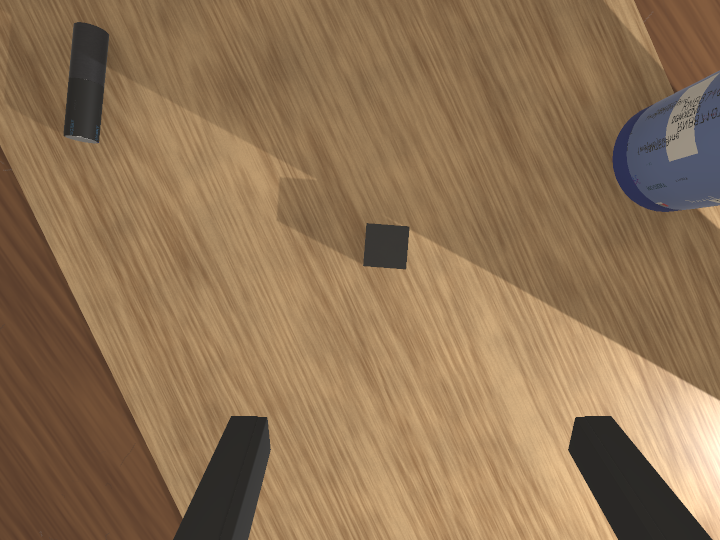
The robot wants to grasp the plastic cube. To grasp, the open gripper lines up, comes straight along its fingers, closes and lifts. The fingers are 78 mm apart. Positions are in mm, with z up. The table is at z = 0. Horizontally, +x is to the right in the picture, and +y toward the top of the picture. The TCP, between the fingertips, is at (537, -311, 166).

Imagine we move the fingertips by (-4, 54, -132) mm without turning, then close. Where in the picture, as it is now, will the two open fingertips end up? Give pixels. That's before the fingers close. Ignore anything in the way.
(311, 239) and (454, 239)

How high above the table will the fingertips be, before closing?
34 mm

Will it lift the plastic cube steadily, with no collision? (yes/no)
no

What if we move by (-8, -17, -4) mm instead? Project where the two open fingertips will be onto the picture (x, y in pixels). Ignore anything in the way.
(242, 490) and (532, 491)

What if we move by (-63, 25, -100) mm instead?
(181, 296) and (343, 296)

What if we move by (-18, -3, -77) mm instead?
(265, 368) and (446, 367)

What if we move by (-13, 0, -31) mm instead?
(249, 395) and (486, 395)

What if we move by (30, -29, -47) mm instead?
(378, 461) and (593, 461)

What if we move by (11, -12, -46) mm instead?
(325, 414) and (541, 414)
